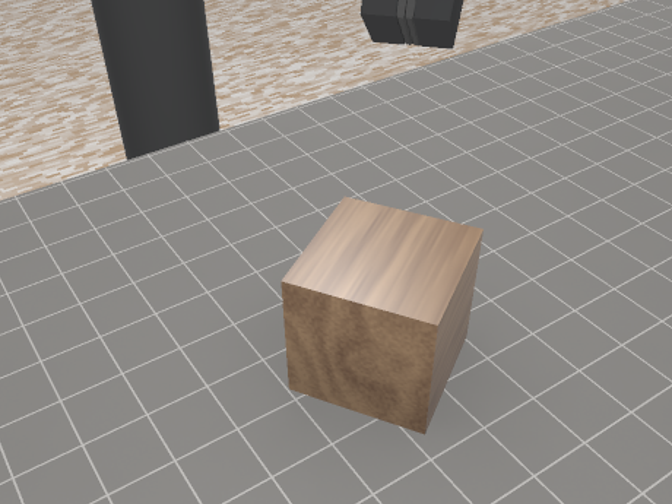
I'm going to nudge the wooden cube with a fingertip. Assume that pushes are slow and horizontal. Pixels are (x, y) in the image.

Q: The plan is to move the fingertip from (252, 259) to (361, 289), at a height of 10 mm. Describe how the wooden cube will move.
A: It slides, and turns clockwise by about 25° (seen from above).
